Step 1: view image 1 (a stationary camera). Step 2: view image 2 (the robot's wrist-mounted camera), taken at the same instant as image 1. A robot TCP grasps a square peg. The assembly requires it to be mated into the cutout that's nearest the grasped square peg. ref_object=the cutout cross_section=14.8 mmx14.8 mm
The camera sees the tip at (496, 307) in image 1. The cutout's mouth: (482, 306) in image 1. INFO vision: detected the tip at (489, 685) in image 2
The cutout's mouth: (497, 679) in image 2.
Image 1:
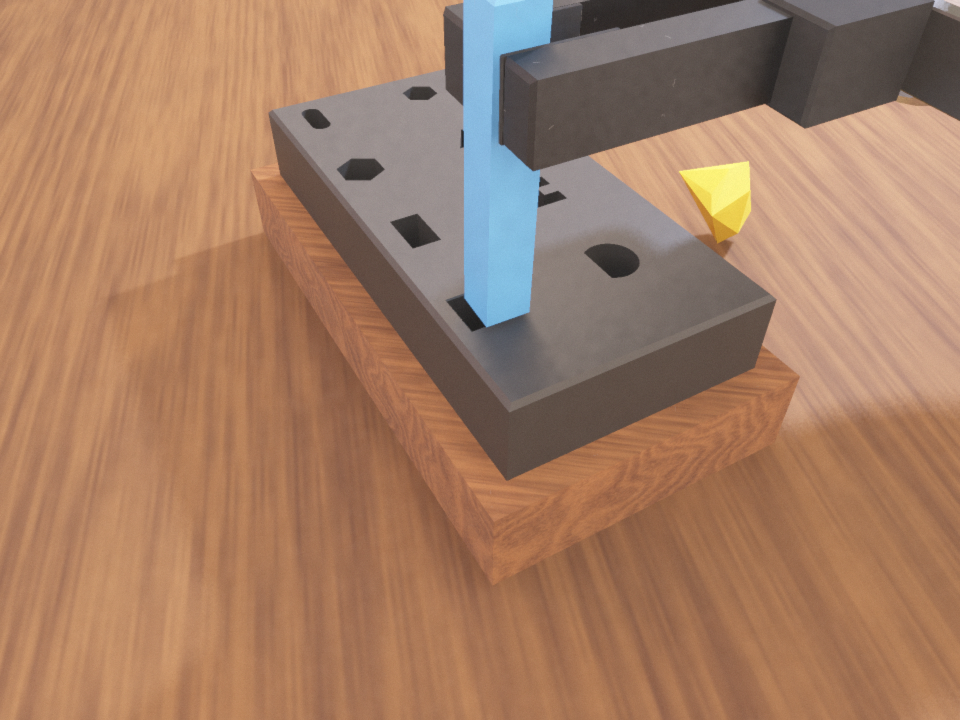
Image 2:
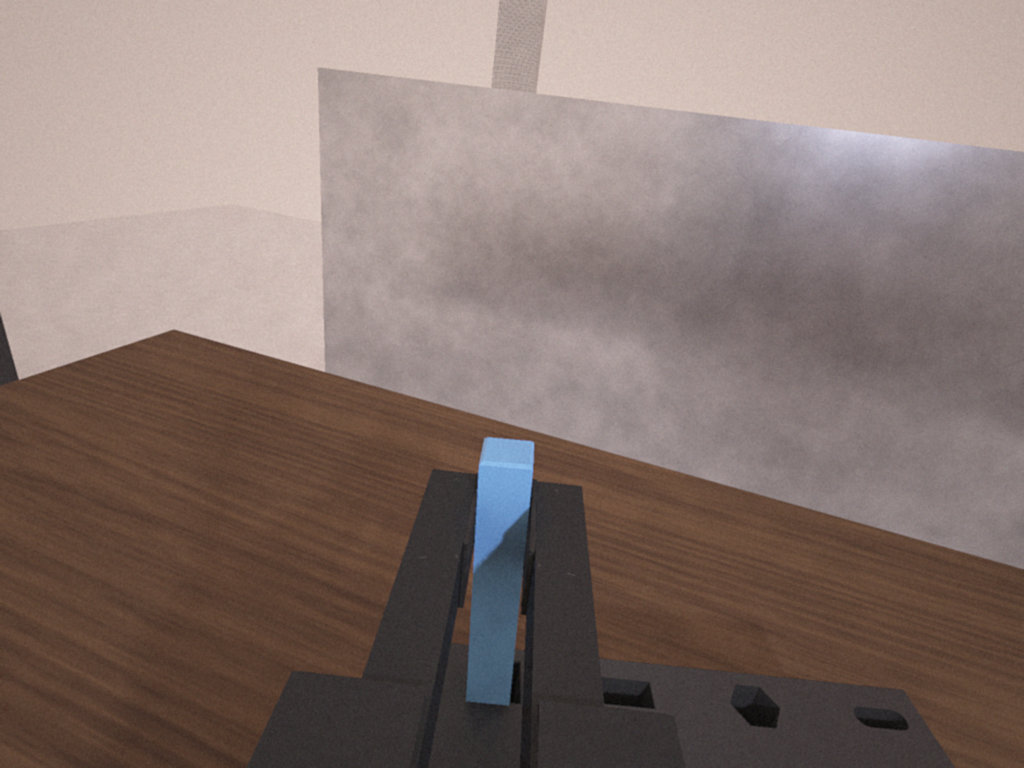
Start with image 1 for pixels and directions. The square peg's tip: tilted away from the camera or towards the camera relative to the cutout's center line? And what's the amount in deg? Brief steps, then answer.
If it were straight, the square peg would be seen about 50° from end-on
It's seen about 47° from end-on
Its back end leans 50 - 47 = 3° towards the camera, so its tip points away from the camera
=> 3 degrees away
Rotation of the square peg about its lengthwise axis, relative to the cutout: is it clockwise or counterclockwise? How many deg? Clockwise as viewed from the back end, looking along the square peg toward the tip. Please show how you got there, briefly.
Across its tip, its midline runs from (478, 313) to (514, 300)
Matched to the cutout, that would run from (478, 314) to (514, 300)
So it's rolled about 2° clockwise
=> 2 degrees clockwise
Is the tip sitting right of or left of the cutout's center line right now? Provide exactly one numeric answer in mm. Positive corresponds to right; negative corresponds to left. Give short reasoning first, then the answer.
Tip at (496, 307), cutout at (482, 306)
Gap along the axis ≈ 0.5 mm
Pushed straight in, it lands at (496, 308)
Its miss has a component of 13.9 px right
Scale that way ≈ 3.59 px/mm
Offset = 13.9 / 3.59 = 3.9 mm
=> 3.9
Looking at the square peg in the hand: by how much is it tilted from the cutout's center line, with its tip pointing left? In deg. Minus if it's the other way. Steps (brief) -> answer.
Tip at (496, 307)
50 mm back along its center line: (502, 148)
If it were straight, that would be at (499, 143)
The difference has a component of 2.6 px right
At about 4.27 px/mm, that's 2.6 / 4.27 = 0.6 mm
Its back end leans asin(0.6 / 50) = 1° that way, so its tip points left
=> 1
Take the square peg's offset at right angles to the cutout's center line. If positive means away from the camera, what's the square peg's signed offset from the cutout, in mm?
-0.7 mm
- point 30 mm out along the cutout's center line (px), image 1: (482, 215)
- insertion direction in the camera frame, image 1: [0.00, 0.73, 0.69]
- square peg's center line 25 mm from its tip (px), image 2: (493, 628)
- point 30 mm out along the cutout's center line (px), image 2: (508, 612)
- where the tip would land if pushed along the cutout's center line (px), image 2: (489, 687)
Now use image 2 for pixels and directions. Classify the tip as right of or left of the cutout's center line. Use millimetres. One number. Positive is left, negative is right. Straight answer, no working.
2.3
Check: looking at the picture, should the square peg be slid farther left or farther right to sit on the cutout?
Farther right
